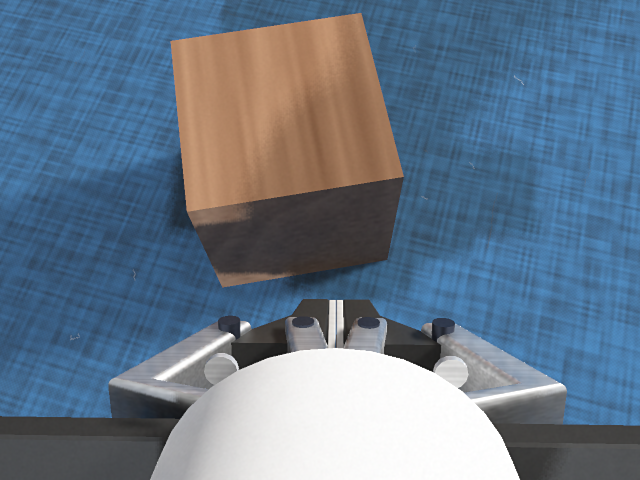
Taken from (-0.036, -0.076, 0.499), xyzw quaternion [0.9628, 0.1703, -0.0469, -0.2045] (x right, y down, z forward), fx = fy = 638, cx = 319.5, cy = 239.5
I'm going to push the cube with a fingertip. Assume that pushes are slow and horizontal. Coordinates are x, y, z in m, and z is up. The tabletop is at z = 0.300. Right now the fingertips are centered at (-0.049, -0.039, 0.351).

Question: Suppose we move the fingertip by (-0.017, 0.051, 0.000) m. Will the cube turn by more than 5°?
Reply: Yes.
